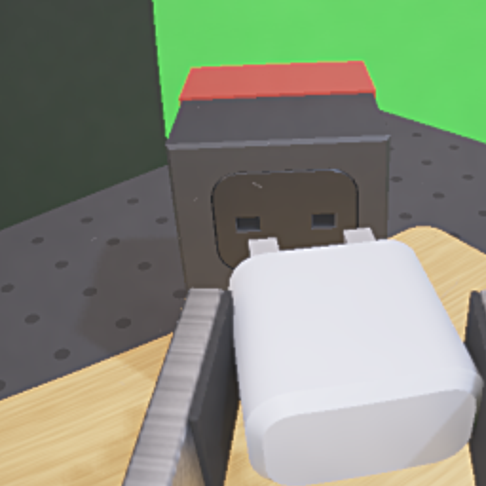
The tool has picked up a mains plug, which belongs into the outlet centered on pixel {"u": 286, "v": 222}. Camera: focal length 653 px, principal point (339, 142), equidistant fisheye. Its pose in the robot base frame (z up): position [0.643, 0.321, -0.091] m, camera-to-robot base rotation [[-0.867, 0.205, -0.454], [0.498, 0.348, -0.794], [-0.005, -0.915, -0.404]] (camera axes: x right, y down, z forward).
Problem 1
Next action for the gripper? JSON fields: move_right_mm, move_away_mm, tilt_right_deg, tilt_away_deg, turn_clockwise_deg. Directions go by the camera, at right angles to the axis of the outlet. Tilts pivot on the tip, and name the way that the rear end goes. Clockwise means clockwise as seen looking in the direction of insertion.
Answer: {"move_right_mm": -5.8, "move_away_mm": 15.5, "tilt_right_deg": -6, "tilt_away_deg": -1, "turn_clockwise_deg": 0}

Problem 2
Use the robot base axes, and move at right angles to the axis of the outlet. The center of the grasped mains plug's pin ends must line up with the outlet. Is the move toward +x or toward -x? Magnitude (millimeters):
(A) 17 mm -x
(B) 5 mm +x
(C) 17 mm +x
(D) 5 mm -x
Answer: B

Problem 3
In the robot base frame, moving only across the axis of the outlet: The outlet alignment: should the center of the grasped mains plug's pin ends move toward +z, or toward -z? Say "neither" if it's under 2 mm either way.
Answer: -z

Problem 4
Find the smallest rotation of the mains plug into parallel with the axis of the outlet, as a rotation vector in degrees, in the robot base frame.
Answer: [1, 0, -6]

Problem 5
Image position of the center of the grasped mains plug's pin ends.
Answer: (309, 240)

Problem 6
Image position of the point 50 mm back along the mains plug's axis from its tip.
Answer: (357, 394)

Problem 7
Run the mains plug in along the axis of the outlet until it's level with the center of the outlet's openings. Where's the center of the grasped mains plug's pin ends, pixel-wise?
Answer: (303, 174)

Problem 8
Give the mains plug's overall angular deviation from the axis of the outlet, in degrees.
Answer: 6 degrees
